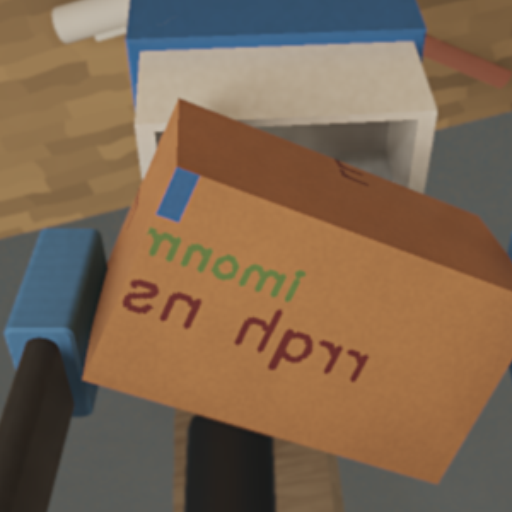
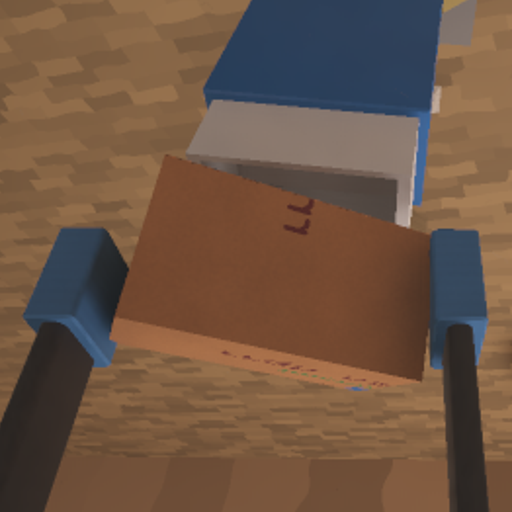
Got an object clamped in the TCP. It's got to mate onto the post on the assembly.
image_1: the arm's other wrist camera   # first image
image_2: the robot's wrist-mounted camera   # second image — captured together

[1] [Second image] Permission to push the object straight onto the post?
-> No. Tilt the object's tail end 4.3 degrees to the left and 20.8 degrees toward the viewer, pivoting on its leading end. Turn it 26.0 degrees anticlockwise, as seen from its tail end. Shift the object 1.9 mm to the right and 5.6 mm away from the viewer. Then push it straight on.

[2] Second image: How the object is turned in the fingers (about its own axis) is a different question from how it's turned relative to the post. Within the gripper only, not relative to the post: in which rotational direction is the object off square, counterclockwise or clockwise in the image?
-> Clockwise

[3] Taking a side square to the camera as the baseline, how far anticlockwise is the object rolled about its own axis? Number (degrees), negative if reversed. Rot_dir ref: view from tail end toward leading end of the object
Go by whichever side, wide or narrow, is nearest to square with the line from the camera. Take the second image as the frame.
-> -12.1
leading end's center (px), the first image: (294, 243)
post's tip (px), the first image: (287, 177)
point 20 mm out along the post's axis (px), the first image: (298, 263)
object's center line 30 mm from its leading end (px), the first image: (319, 339)
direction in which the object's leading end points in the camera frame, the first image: [-0.13, -0.34, 0.93]
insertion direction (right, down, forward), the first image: [-0.10, -0.65, 0.75]
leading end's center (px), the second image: (289, 222)
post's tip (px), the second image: (302, 208)
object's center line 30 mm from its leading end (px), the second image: (259, 359)
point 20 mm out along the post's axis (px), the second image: (283, 274)
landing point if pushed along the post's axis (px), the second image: (298, 190)
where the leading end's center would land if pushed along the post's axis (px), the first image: (288, 201)
